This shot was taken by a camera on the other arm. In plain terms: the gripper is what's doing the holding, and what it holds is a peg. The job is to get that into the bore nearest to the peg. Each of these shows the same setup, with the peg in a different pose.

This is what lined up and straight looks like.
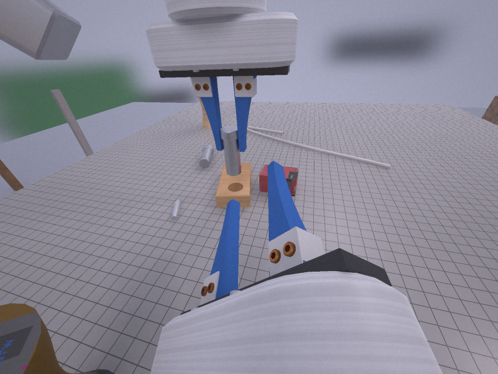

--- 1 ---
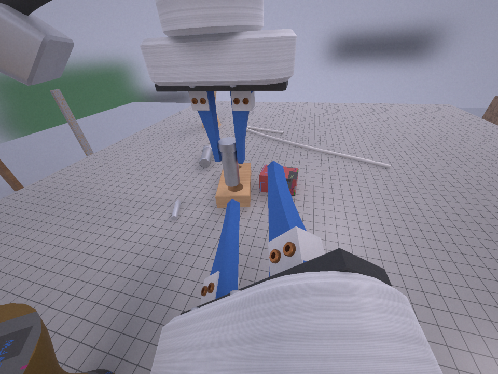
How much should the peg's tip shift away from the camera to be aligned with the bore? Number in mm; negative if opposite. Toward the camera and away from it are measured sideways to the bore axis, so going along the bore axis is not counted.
7.7
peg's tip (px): [232, 182]
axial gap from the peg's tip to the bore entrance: 11.7 mm

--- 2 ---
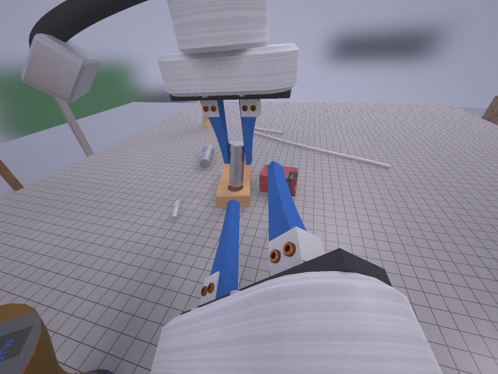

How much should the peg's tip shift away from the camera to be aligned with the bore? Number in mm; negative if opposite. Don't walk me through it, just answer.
-2.3
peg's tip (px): [235, 184]
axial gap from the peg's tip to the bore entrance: 2.4 mm

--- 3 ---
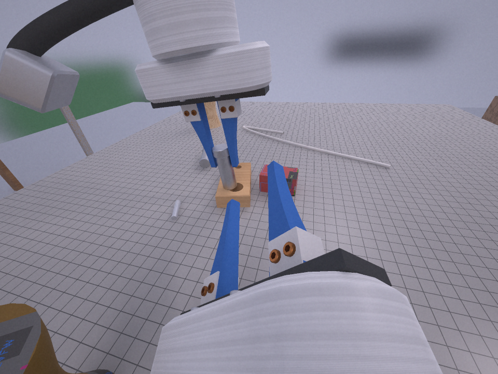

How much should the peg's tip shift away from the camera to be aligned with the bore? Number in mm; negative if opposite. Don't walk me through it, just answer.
-1.3
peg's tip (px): [230, 186]
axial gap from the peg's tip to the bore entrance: 1.0 mm

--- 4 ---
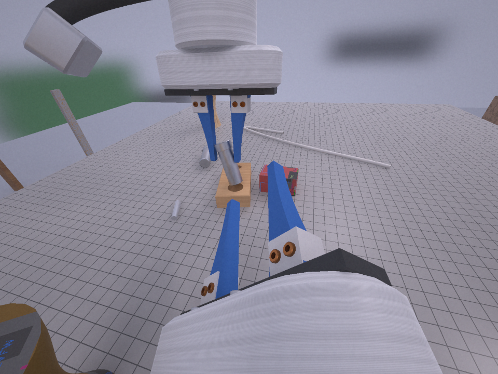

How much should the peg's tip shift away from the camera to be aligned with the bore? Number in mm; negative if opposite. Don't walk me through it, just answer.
-2.4
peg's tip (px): [236, 183]
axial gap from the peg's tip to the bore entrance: 4.2 mm

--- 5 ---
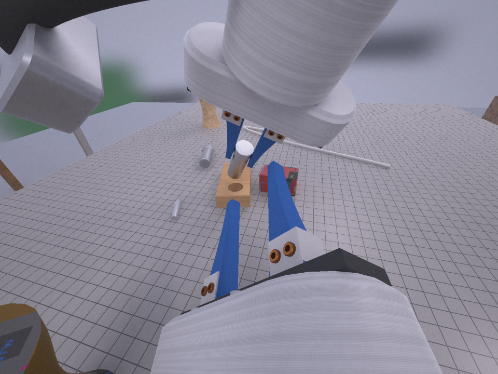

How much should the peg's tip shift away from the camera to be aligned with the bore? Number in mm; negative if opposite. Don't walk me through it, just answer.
-10.5
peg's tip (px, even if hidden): [234, 173]
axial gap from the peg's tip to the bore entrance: 13.8 mm

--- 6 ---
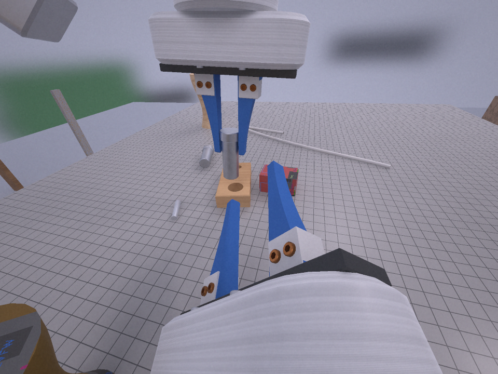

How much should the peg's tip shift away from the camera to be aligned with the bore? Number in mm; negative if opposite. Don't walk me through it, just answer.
10.0
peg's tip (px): [231, 176]
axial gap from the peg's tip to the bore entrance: 22.6 mm

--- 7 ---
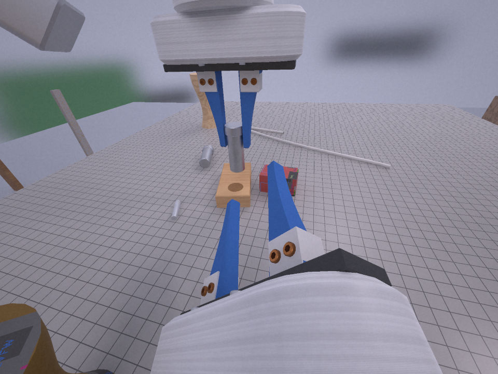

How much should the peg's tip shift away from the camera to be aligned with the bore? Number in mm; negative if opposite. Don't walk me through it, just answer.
-0.3
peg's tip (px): [237, 169]
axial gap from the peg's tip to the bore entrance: 25.0 mm
